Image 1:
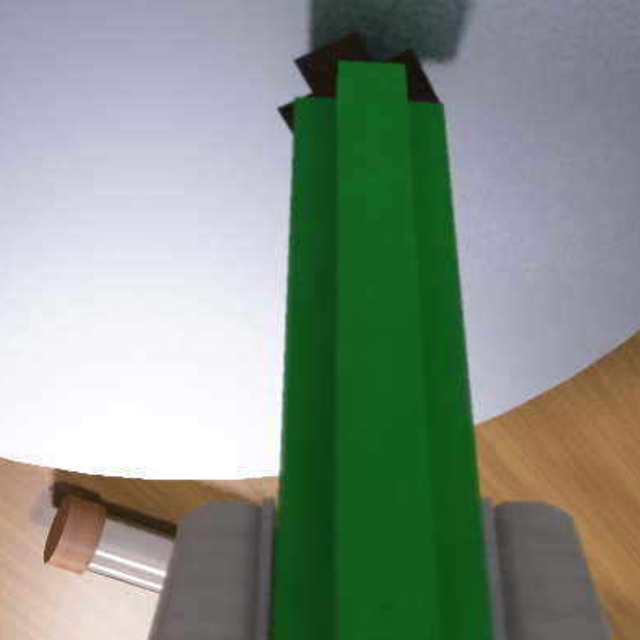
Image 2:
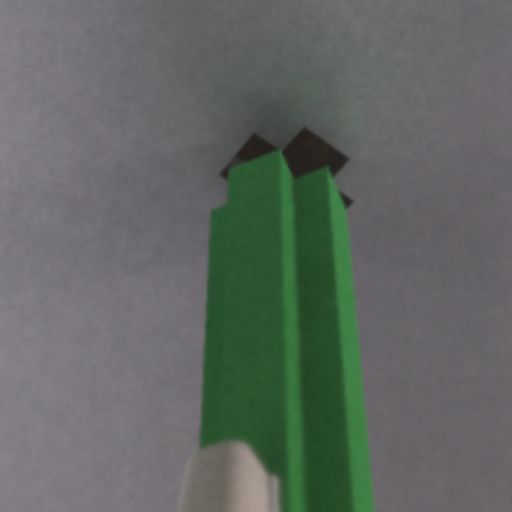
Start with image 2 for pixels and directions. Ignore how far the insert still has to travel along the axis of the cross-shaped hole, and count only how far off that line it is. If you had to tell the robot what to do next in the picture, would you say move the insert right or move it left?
I'd say move it right.

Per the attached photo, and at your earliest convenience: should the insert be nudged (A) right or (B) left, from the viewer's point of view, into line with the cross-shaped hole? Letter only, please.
A

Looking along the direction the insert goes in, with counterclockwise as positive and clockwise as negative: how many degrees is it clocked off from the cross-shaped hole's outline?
-30°

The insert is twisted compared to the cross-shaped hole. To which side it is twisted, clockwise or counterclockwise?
Clockwise

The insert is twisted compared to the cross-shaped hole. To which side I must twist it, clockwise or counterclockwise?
Counterclockwise

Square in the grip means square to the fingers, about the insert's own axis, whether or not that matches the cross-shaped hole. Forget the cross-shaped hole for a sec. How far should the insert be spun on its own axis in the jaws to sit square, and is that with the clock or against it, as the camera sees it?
3 degrees against the clock

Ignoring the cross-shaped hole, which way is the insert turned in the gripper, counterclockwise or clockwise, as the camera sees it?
It's turned clockwise in the gripper.
